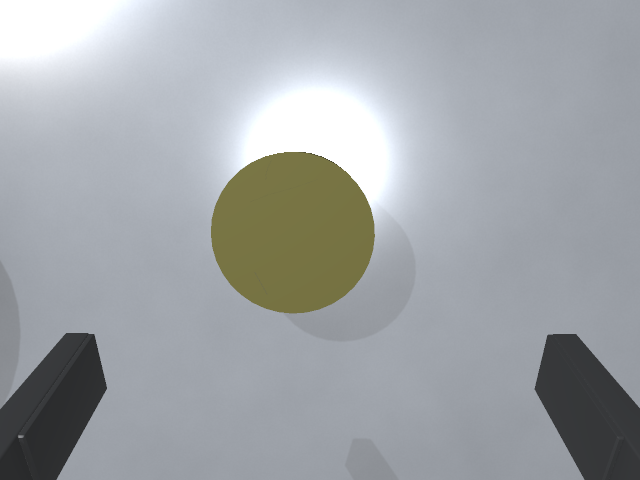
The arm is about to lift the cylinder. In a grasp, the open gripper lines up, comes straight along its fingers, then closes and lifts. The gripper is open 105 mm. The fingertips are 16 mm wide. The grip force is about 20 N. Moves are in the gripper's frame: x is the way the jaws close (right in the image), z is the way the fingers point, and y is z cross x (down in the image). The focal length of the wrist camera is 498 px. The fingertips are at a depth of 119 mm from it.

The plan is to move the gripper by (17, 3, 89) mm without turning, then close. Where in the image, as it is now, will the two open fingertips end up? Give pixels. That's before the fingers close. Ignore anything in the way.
(234, 223) and (494, 223)

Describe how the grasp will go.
A finger hits the cylinder on the way in.

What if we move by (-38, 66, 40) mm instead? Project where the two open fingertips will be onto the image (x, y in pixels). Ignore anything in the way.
(75, 432) and (359, 433)

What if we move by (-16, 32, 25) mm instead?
(101, 390) and (438, 391)
